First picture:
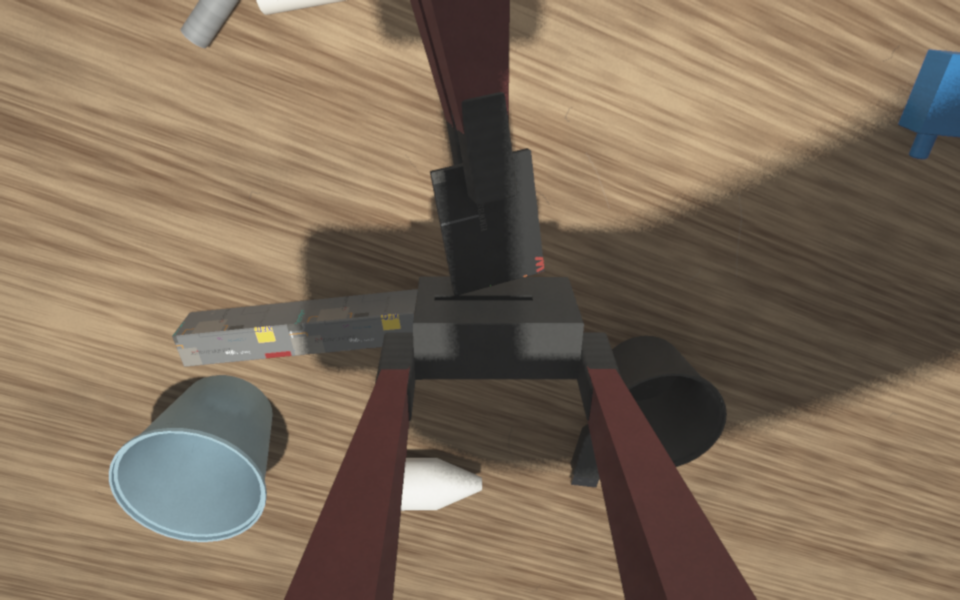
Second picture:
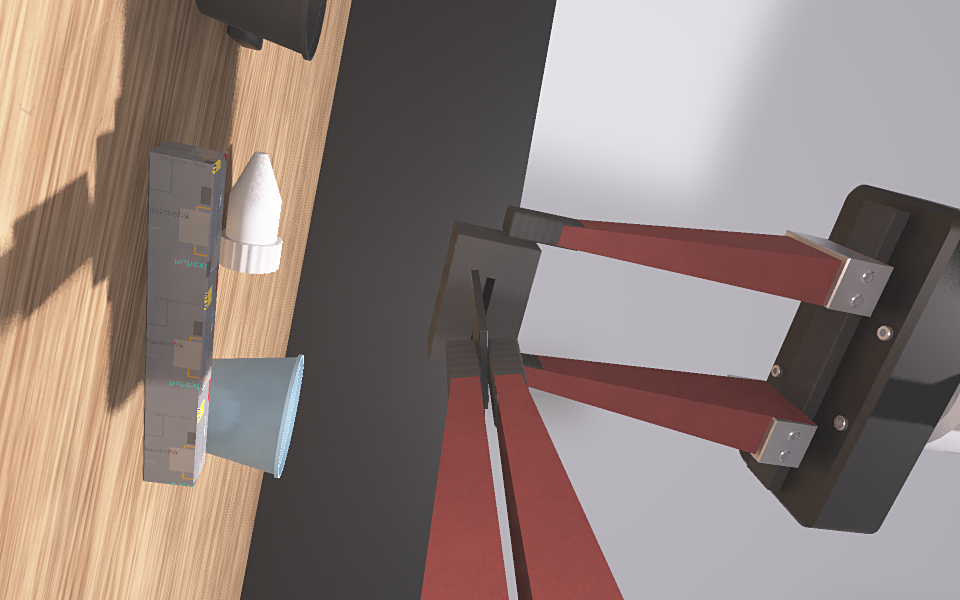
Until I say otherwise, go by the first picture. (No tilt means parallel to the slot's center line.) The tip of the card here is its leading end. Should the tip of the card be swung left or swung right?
It should be swung left.

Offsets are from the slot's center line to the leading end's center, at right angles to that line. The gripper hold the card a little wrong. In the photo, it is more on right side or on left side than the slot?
Right side

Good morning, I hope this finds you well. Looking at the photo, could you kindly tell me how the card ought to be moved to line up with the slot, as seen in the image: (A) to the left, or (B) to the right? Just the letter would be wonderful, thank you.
A

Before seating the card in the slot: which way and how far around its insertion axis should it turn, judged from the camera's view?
clockwise 15°

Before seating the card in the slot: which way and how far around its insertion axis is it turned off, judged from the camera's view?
counterclockwise 15°

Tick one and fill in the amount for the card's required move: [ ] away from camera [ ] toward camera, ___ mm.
Toward camera, 3 mm
